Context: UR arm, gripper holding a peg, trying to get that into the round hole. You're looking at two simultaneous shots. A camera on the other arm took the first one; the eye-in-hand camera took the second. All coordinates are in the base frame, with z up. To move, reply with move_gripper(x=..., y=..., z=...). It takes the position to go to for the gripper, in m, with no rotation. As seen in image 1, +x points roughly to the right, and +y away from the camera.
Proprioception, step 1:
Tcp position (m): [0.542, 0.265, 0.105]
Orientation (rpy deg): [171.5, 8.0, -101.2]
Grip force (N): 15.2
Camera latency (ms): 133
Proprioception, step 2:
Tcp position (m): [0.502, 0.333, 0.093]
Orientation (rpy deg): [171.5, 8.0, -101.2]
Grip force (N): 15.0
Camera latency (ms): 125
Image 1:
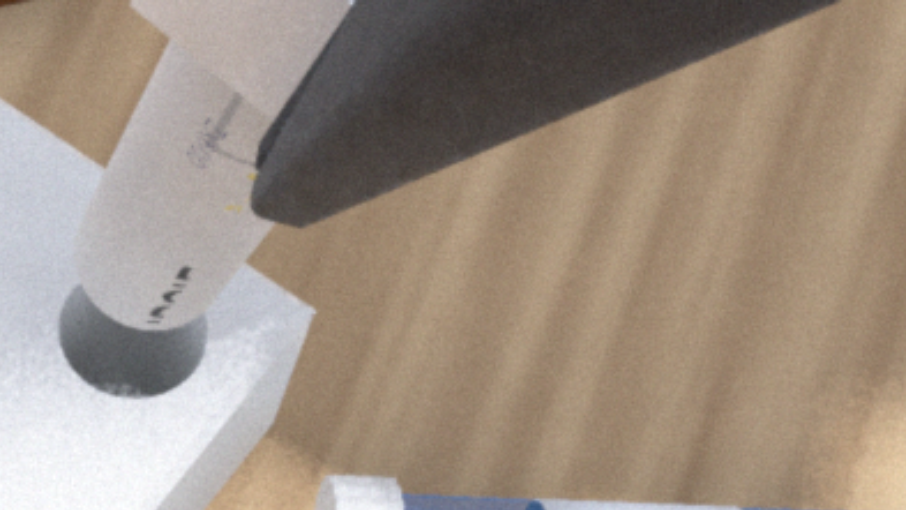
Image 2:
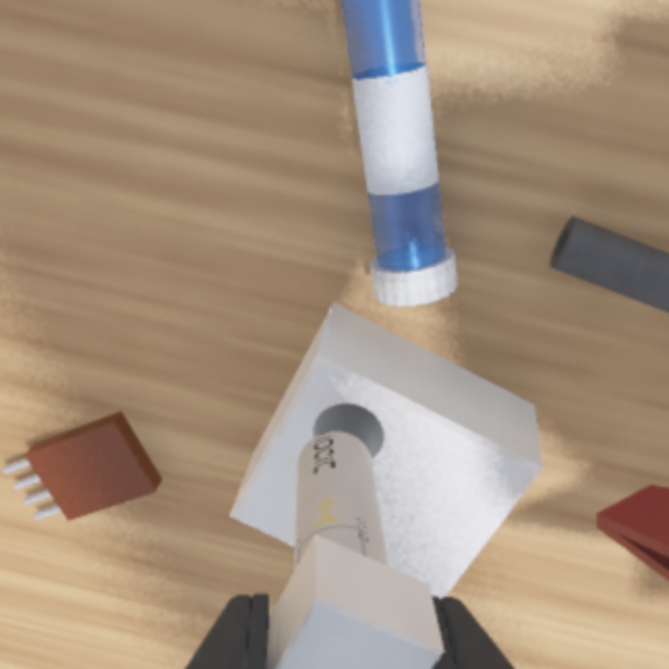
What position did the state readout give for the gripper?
[0.502, 0.333, 0.093]

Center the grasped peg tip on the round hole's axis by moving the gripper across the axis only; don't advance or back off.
move_gripper(x=0.502, y=0.332, z=0.093)

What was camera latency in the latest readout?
125 ms

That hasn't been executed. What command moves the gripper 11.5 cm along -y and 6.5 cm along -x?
move_gripper(x=0.437, y=0.218, z=0.093)

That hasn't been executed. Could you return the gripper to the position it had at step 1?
move_gripper(x=0.542, y=0.265, z=0.105)
